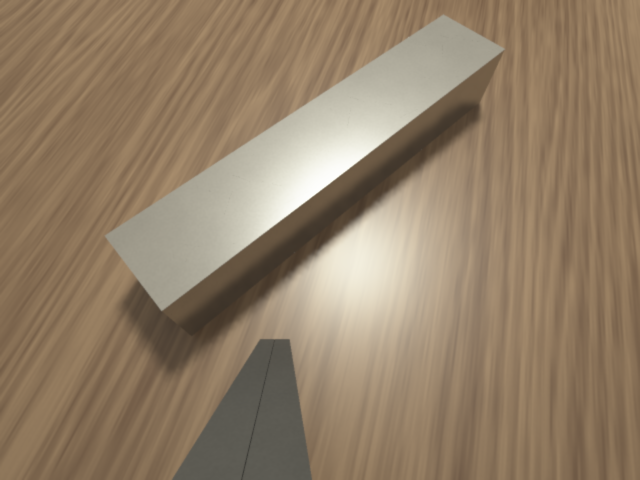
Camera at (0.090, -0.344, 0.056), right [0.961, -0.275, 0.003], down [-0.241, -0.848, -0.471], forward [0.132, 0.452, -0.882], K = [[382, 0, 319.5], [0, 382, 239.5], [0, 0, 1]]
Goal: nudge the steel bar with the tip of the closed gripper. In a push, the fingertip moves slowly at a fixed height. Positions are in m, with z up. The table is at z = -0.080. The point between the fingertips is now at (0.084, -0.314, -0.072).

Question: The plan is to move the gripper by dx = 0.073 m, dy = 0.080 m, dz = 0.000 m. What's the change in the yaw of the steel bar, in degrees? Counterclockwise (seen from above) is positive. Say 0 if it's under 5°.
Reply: 7

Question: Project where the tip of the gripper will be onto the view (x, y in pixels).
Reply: (395, 129)

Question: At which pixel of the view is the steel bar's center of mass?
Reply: (334, 154)

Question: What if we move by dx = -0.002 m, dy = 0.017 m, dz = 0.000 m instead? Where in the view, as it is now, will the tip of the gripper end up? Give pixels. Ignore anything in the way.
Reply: (258, 301)

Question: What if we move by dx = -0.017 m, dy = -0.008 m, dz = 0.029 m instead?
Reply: (204, 371)
